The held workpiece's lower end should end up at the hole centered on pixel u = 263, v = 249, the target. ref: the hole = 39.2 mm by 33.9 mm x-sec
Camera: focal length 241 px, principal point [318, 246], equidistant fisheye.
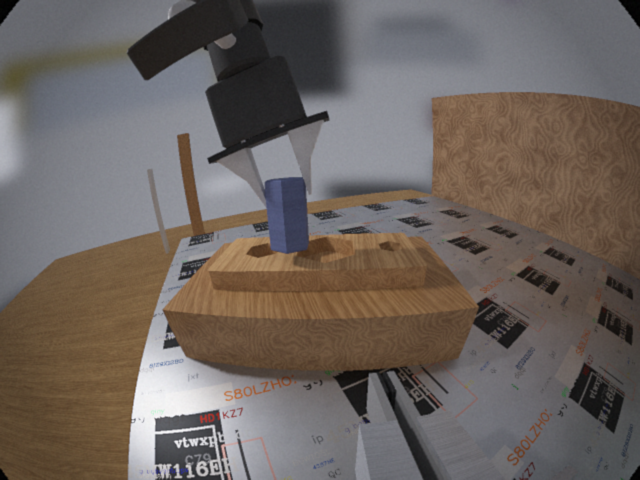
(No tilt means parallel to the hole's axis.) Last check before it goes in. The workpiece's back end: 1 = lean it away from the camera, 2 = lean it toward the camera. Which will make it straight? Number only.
2
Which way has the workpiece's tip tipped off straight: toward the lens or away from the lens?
Toward the lens, by 2.9°.
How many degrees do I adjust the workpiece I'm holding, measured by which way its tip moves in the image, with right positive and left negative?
1.7°
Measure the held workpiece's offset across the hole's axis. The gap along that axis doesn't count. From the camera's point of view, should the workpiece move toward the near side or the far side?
Toward the far side.
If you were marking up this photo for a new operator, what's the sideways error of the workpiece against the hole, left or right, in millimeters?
Right, 27 mm
